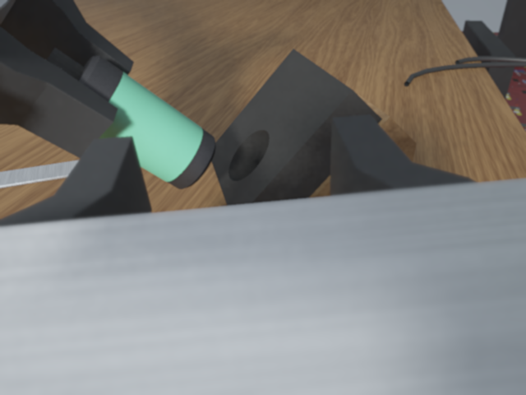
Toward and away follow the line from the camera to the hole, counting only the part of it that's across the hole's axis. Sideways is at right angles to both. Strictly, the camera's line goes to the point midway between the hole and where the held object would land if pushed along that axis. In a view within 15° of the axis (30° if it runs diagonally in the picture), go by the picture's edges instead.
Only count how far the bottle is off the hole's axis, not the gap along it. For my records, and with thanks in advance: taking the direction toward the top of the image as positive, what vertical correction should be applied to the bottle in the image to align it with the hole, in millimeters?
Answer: +16.9 mm
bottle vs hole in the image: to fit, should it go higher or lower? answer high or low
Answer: high
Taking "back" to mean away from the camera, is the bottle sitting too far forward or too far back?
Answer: too far forward
